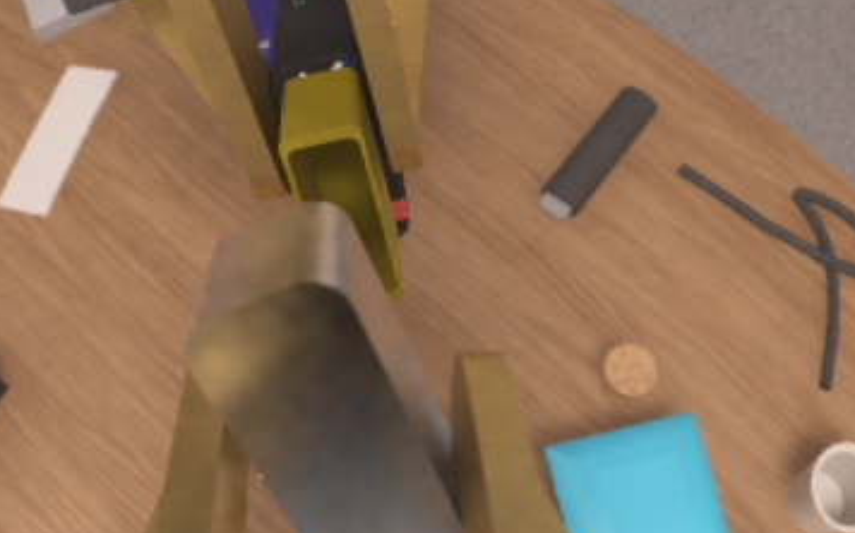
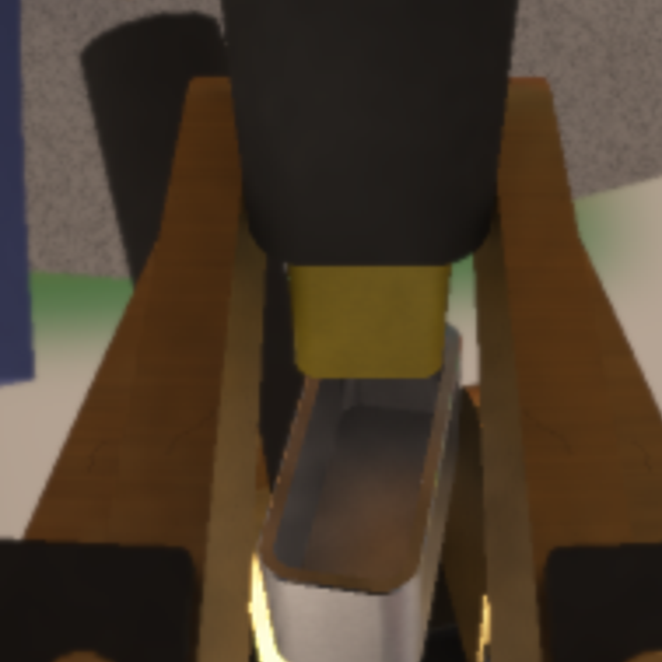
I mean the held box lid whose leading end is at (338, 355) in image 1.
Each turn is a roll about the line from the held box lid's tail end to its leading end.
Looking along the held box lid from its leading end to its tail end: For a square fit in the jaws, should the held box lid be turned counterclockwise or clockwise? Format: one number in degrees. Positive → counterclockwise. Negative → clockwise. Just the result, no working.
22
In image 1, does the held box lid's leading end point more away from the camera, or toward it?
away
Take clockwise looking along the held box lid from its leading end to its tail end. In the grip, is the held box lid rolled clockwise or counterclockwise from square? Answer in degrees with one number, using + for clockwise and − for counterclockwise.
22
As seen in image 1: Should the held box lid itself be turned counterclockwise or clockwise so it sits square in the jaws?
clockwise
